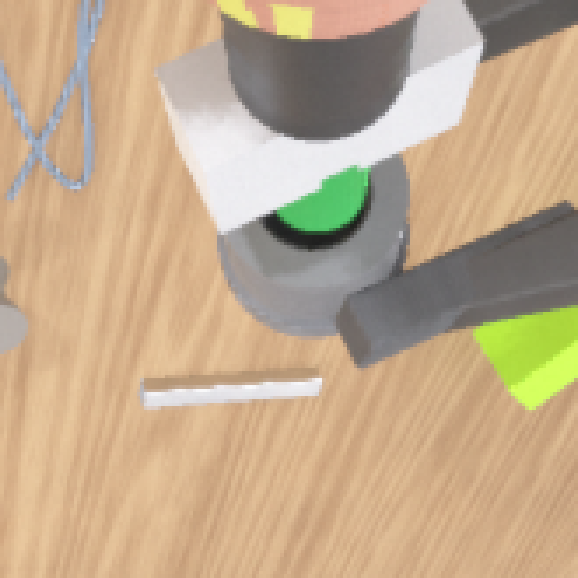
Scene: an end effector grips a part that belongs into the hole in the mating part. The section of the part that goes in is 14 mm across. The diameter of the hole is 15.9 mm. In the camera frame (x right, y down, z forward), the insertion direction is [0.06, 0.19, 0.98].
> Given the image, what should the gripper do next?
It's lined up and straight, so guide it straight in.
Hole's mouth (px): (312, 193)
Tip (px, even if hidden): (317, 185)
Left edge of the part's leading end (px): (270, 185)
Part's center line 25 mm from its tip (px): (317, 120)
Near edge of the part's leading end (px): (316, 230)
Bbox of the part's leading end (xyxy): [270, 141, 364, 230]
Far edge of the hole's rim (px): (312, 140)
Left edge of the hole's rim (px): (257, 193)
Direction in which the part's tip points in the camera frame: [0.06, 0.18, 0.98]
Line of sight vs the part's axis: 18°
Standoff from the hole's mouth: 3.4 mm
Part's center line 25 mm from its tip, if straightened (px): (317, 120)
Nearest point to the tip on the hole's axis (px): (312, 185)
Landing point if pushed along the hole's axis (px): (316, 193)
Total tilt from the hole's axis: 0°
